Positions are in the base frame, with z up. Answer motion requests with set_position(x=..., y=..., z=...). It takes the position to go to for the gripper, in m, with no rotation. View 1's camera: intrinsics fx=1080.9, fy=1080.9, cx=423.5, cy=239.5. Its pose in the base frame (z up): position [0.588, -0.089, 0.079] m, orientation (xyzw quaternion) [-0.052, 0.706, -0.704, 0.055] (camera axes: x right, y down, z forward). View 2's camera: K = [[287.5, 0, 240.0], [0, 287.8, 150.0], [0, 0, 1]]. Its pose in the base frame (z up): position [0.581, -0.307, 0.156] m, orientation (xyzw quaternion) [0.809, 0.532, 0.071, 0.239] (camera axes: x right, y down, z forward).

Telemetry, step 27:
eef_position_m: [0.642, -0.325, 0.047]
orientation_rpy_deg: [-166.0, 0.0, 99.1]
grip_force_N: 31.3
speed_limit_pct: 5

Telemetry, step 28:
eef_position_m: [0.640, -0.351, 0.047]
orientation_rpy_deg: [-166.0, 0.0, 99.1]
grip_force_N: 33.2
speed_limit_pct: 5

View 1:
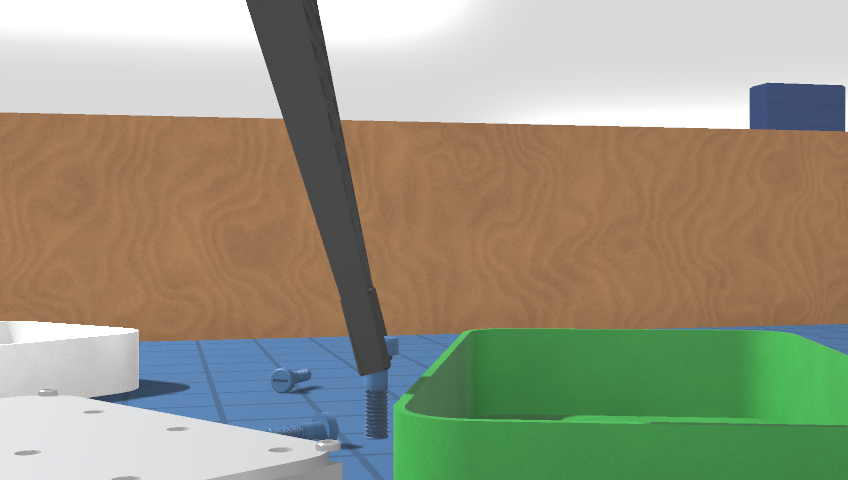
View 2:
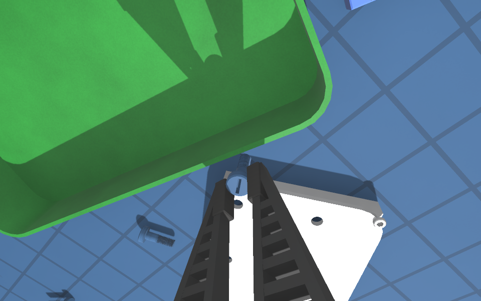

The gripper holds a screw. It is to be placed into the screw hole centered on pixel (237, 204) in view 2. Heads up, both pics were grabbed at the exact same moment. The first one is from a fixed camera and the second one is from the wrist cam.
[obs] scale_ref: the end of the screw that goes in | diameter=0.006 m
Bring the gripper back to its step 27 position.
set_position(x=0.642, y=-0.325, z=0.047)
